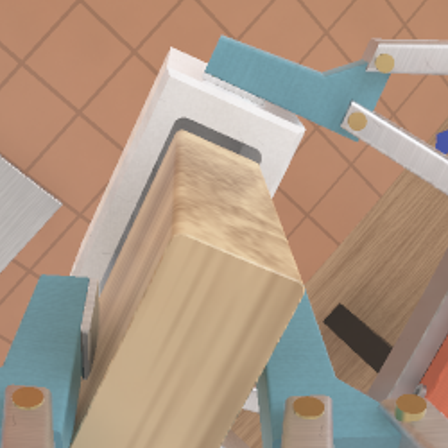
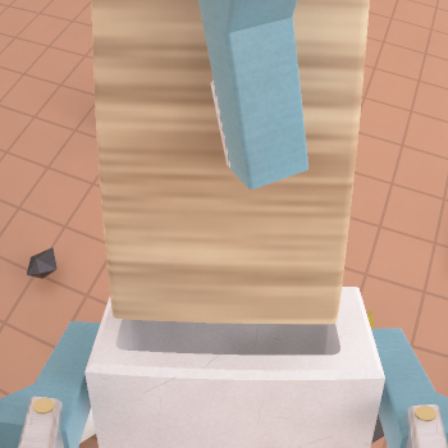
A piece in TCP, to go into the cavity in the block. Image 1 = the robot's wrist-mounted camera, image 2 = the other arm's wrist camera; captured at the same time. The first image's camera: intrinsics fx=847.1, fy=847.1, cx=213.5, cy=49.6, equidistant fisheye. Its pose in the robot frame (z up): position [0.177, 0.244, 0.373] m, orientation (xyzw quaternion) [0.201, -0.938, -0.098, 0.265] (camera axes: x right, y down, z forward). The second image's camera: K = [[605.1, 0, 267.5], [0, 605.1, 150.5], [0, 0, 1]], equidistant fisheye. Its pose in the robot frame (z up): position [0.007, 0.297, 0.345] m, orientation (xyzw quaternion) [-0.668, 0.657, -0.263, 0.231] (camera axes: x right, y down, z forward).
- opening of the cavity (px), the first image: (177, 227)
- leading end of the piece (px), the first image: (175, 240)
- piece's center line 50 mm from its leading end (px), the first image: (173, 335)
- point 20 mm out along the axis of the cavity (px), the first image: (176, 256)
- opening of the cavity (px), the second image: (228, 324)
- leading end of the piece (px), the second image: (225, 296)
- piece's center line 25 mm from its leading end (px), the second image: (226, 195)
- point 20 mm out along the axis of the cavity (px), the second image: (229, 249)
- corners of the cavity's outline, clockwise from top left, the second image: (129, 293), (330, 298), (342, 354), (113, 349)
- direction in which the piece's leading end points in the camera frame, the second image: [-0.04, 0.93, 0.36]
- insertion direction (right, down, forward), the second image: [-0.04, 0.93, 0.35]
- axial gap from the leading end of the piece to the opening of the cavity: 7.8 mm
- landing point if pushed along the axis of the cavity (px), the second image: (225, 324)
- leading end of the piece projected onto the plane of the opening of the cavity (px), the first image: (175, 230)
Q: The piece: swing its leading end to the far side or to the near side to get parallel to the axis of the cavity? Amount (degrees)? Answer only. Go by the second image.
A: 0°
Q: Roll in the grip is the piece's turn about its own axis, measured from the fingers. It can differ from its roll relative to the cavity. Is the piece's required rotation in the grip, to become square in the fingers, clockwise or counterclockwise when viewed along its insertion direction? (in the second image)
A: Counterclockwise
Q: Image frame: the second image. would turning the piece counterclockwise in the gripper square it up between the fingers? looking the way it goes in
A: yes
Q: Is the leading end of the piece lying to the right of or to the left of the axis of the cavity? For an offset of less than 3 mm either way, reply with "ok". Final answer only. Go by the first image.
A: ok
